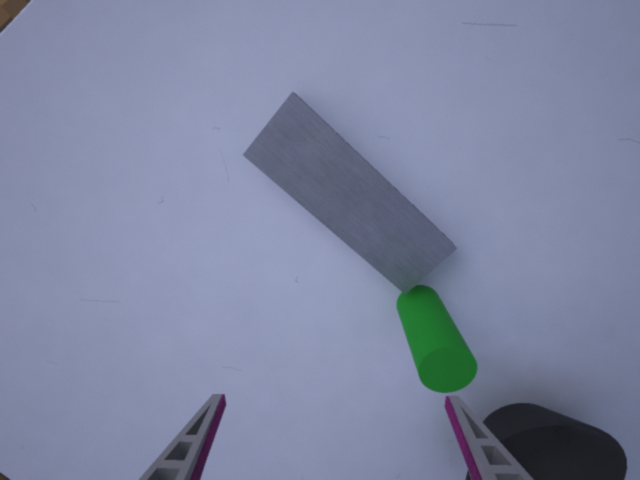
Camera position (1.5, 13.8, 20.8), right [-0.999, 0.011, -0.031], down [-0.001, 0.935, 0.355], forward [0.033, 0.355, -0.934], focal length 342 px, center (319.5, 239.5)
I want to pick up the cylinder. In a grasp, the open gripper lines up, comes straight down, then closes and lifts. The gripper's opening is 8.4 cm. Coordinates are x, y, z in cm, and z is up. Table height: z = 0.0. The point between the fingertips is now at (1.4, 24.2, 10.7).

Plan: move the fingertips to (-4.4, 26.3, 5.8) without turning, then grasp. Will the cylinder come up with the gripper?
Yes.

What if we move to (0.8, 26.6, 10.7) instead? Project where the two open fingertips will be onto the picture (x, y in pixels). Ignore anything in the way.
(245, 444) and (452, 447)

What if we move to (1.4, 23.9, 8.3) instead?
(240, 351) and (428, 352)

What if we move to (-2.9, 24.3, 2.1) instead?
(334, 291) and (472, 291)

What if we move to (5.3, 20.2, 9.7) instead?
(118, 294) and (341, 293)

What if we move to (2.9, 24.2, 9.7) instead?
(197, 379) and (400, 380)

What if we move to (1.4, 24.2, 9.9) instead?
(231, 383) and (438, 385)

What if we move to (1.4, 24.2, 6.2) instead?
(251, 329) and (417, 329)

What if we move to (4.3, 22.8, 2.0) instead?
(217, 269) and (355, 268)
